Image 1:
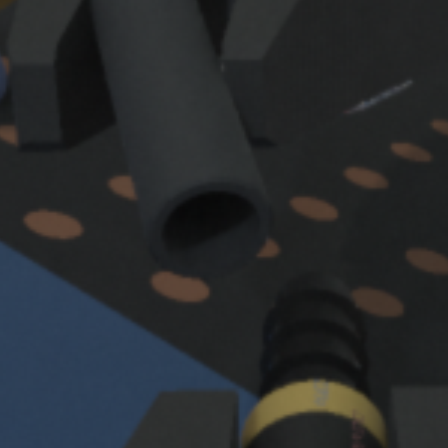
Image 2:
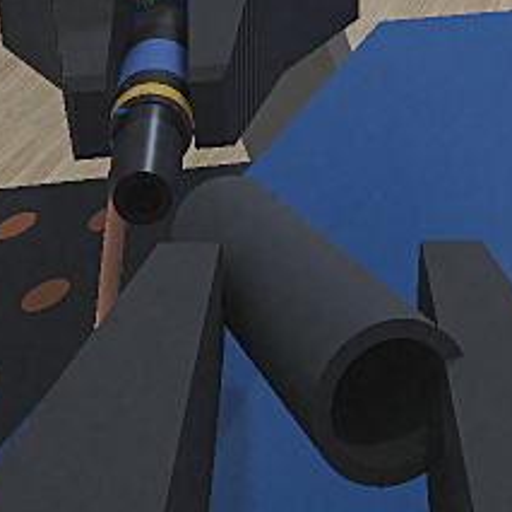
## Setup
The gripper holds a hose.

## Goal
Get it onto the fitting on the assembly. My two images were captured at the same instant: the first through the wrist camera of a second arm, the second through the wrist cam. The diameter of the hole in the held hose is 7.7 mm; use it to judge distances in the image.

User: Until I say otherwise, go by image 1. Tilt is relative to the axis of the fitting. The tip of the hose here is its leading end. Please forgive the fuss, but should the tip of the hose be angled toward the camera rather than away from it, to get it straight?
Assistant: Yes
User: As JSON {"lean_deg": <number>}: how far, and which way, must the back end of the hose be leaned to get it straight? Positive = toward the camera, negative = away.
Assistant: {"lean_deg": -10.1}
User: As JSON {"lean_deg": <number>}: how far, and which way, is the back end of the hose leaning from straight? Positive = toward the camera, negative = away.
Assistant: {"lean_deg": 10.1}
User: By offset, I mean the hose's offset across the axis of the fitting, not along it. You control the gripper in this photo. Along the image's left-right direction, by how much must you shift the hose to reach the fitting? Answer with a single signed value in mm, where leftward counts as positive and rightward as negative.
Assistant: -8.1 mm
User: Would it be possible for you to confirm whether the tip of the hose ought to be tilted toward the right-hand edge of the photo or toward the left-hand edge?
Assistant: It ought to be tilted toward the left-hand edge.
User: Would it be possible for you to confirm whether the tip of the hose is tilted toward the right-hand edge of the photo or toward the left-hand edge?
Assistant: It is tilted toward the right-hand edge.
